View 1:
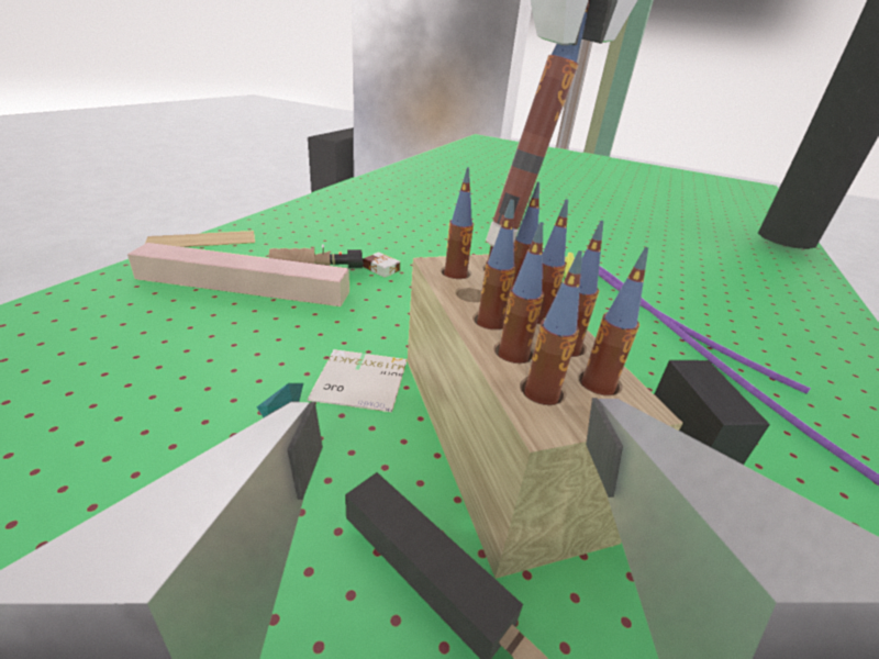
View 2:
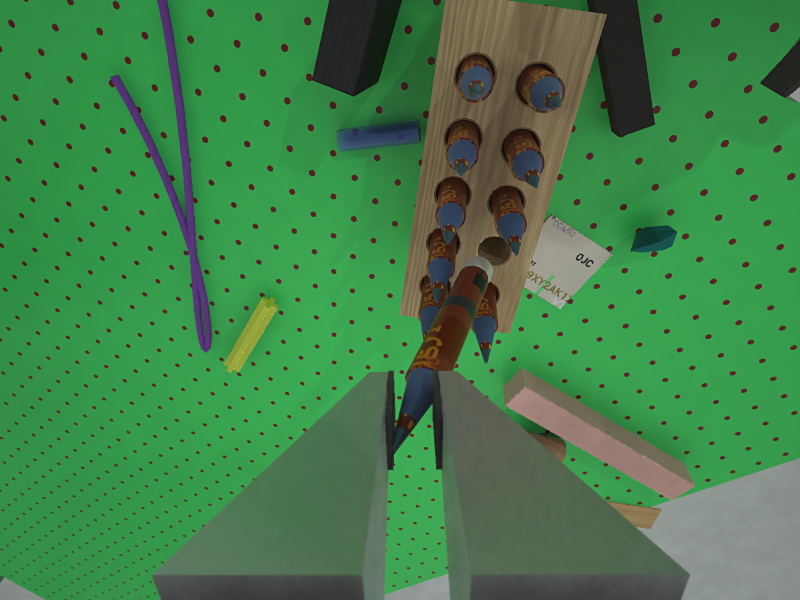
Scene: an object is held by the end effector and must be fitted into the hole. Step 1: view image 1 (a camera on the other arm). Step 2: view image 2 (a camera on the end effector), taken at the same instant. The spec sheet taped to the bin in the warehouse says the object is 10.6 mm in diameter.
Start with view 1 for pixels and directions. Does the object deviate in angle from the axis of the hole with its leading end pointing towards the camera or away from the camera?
towards
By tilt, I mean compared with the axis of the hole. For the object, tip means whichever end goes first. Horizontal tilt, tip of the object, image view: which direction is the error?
Left
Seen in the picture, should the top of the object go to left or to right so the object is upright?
left
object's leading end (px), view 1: (498,245)
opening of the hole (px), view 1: (472,293)
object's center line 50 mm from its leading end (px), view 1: (546,109)
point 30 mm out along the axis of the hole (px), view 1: (481,224)
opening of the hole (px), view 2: (494,252)
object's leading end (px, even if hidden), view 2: (478,268)
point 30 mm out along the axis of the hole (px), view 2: (497,287)
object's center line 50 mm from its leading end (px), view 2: (441,347)
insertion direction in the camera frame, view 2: [0.13, -0.51, 0.85]
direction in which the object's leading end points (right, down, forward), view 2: [0.34, -0.49, 0.80]
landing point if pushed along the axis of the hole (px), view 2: (477,243)
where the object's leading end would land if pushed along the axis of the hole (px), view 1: (490,295)
